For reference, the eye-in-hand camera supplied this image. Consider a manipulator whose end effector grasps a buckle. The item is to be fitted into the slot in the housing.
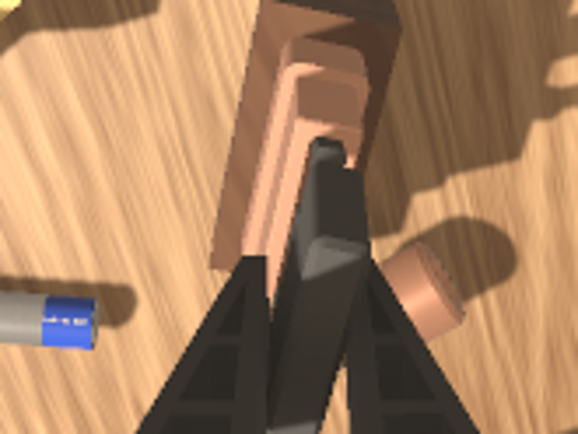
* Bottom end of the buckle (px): (307, 225)
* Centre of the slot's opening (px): (303, 238)
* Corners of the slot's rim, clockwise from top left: (310, 137), (343, 143), (296, 331), (266, 325)
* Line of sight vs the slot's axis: 27 degrees
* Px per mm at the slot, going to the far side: 5.9
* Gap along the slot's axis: 0.3 mm
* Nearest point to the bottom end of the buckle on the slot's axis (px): (303, 239)
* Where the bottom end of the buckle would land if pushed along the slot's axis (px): (307, 224)
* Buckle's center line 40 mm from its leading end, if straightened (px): (312, 370)
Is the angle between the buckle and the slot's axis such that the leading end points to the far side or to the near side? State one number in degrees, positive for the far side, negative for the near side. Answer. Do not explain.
1
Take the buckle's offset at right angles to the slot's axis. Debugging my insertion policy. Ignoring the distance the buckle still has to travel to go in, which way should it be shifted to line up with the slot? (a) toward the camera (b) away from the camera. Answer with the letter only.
b
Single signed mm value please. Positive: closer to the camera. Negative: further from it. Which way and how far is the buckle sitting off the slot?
2.4
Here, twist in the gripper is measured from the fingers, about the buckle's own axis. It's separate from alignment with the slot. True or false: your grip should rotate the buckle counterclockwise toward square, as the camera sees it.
True
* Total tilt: 1 degree
